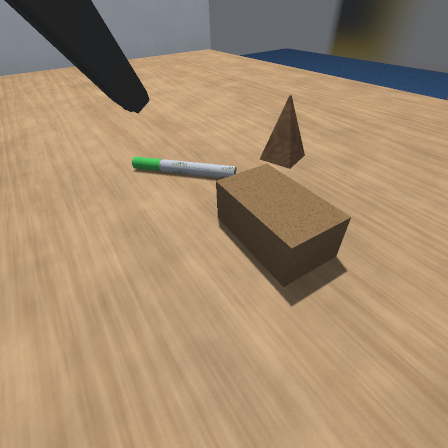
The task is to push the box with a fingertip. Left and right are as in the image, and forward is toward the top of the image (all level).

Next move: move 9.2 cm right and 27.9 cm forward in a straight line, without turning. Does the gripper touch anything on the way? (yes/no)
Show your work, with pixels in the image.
Path of the gripper's tip: (135, 103) to (296, 14)
Height above the table: 16.1 cm to 16.1 cm
Nothing is in the way.
Answer: no
